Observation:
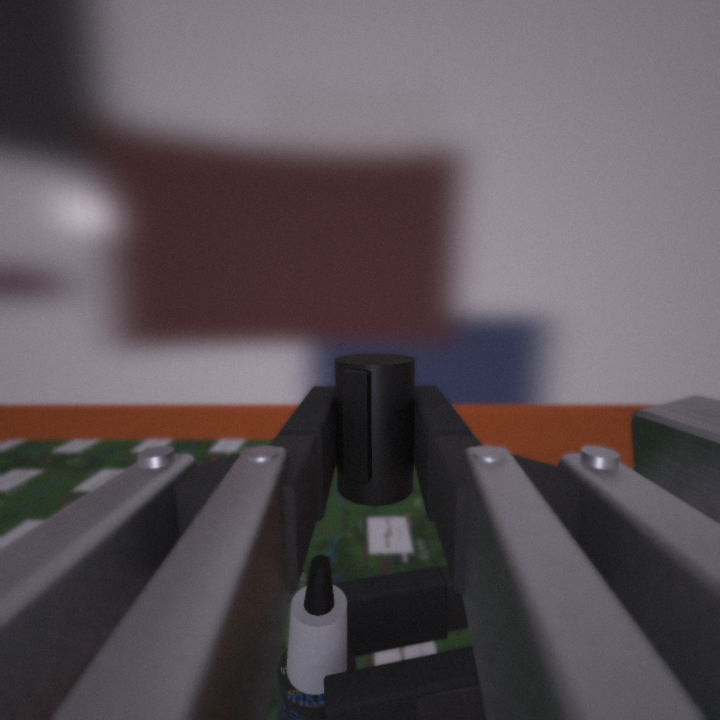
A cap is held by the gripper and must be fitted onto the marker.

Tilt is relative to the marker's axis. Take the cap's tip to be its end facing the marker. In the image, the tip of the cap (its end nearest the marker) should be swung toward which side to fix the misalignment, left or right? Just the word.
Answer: left
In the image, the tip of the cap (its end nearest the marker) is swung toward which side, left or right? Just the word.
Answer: right
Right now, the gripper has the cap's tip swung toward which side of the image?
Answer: Right
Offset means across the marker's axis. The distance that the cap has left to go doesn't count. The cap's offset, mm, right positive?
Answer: 13 mm
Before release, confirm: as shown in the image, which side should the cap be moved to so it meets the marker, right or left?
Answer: Left
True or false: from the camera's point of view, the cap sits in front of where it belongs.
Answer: False
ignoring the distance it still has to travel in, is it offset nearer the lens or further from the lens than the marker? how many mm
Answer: further from the lens, 11 mm
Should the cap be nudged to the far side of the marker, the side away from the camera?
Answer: No
